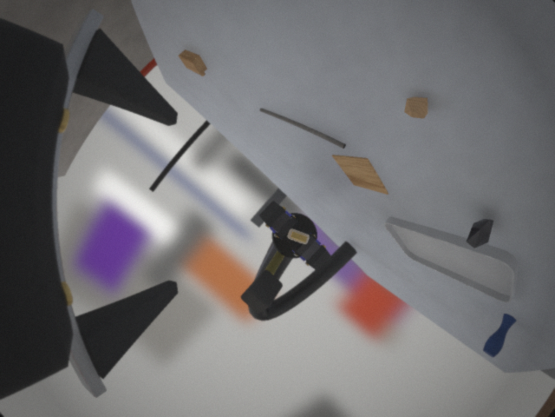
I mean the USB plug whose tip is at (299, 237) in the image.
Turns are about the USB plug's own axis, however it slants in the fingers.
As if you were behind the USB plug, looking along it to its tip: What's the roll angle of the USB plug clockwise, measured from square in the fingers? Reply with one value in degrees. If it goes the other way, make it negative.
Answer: 23
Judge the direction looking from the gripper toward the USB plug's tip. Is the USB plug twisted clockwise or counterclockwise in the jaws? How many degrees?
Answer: clockwise, 23 deg
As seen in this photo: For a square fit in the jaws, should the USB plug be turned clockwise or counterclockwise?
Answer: clockwise
